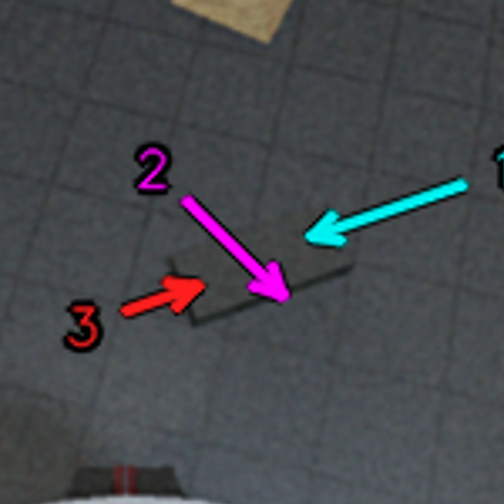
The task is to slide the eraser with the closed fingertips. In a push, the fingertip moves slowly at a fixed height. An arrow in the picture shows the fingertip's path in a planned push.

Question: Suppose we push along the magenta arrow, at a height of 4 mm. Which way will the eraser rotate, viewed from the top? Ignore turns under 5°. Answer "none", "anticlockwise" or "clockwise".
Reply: anticlockwise
